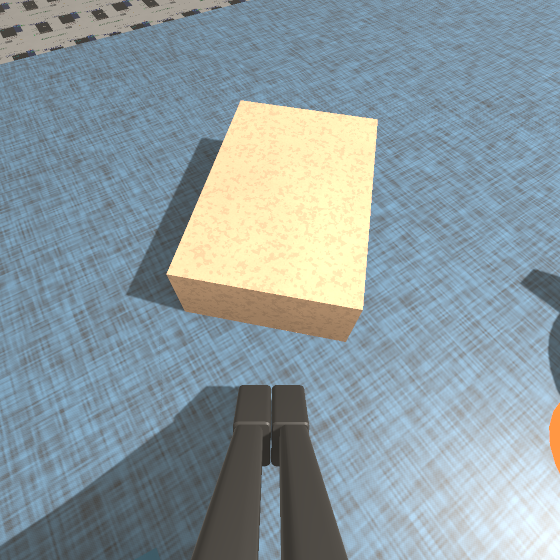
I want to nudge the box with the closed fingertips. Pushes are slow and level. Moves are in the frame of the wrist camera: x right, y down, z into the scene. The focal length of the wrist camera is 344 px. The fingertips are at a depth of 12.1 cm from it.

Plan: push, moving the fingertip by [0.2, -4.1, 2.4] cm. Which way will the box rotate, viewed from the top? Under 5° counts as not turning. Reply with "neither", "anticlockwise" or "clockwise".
neither
